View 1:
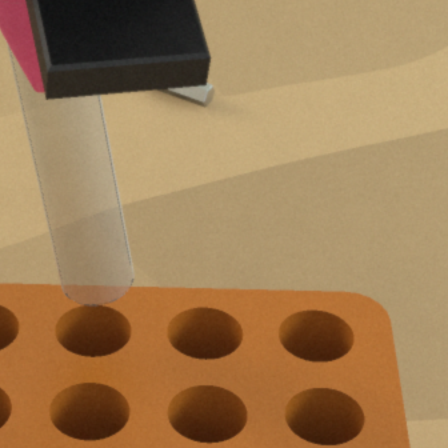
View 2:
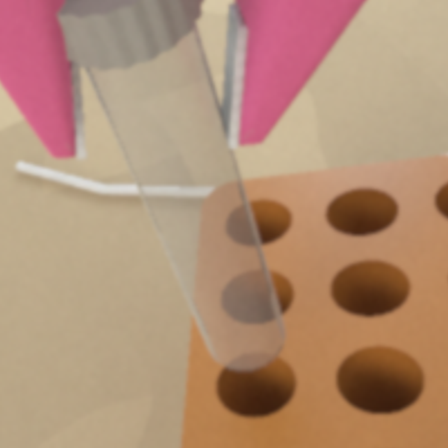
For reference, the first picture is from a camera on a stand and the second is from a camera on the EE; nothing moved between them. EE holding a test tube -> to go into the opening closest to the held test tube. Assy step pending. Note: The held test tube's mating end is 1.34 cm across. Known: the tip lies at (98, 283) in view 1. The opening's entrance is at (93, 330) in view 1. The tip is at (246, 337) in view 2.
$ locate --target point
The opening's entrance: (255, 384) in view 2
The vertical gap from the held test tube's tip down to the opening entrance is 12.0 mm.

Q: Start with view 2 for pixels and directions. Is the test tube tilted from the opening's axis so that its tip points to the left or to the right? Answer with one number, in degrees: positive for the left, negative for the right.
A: -3
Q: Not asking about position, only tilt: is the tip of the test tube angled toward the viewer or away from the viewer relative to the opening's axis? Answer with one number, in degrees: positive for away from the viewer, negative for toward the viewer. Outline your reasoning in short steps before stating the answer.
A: Tip at (246, 337)
50 mm back along its center line: (176, 144)
If it were straight, that would be at (182, 101)
The difference has a component of 35.7 px toward the viewer
At about 4.48 px/mm, that's 35.7 / 4.48 = 8.0 mm
Its upper end leans asin(8.0 / 50) = 9° that way, so its tip points away from the viewer
=> 9
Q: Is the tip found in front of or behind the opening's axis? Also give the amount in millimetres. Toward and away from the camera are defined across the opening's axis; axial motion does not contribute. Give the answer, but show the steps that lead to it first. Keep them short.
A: View 2: tip at (246, 337), opening at (255, 384)
View 1: tip at (98, 283), opening at (93, 330)
Let g be the gap along the axis, d the offset away from view 2's camera, and s the offset to the right in view 2
s ≈ 0.6 mm
In view 2 it looks 7.8 mm out along the axis: 0.6 g + 0.8 d = 7.8
In view 1 it looks 0.9 mm across the axis (right is positive): 0.98 d + 0.2 s = 0.9
Solving: g = 11.9 mm, d = 0.8 mm
=> 0.8 mm behind
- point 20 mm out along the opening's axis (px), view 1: (94, 248)
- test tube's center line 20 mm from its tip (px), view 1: (80, 197)
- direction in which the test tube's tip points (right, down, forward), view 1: [0.12, 0.77, 0.63]
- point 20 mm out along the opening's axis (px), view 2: (235, 311)
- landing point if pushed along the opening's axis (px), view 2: (257, 380)
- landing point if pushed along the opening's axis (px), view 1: (97, 331)
